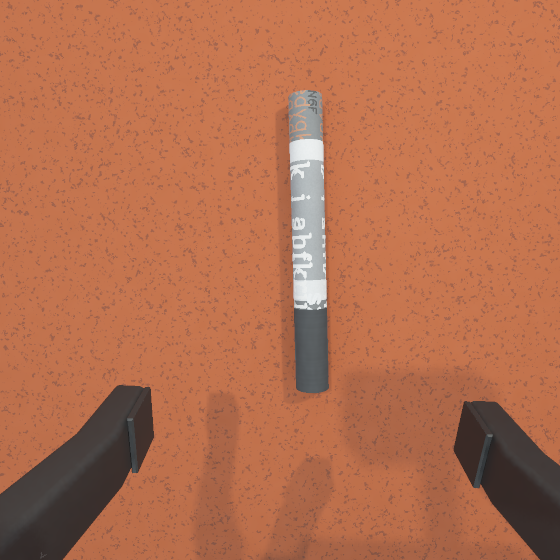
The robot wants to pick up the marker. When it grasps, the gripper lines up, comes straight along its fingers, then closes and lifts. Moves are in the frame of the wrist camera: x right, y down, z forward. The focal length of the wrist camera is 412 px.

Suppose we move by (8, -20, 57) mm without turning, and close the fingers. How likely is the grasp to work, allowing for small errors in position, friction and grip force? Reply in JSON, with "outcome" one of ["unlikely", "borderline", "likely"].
{"outcome": "unlikely"}
